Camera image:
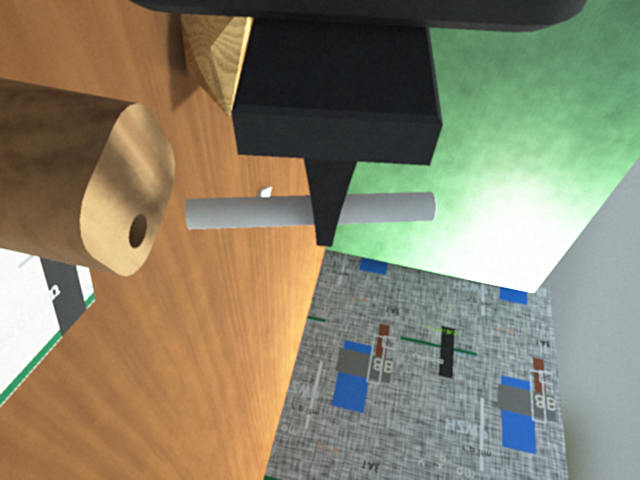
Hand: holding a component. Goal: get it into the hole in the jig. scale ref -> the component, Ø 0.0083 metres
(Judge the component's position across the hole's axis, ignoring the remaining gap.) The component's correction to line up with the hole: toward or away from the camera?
Toward

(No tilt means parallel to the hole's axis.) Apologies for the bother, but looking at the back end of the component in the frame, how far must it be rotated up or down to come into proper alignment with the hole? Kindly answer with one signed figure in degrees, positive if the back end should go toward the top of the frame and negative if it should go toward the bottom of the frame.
-13.9°

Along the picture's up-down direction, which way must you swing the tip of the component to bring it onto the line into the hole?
Upward

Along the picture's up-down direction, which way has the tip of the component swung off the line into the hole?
Downward

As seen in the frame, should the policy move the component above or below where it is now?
Below

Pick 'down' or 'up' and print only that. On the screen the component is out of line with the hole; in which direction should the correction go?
down

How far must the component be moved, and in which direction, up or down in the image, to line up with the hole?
6.9 mm down

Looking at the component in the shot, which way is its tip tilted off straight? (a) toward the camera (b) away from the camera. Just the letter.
a

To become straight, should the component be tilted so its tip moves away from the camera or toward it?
It should be tilted so its tip moves away from the camera.
